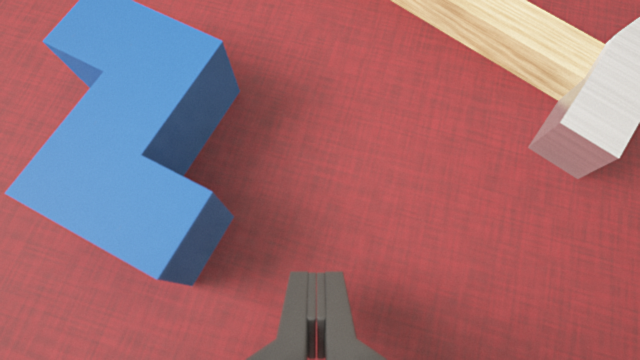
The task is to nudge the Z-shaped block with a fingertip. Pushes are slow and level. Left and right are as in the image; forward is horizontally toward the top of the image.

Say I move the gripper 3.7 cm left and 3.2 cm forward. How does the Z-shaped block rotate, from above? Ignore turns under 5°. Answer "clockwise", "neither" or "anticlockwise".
neither

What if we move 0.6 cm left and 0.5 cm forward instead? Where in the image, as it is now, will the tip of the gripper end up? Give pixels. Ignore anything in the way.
[297, 273]

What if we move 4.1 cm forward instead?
[317, 162]

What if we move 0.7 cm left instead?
[291, 291]
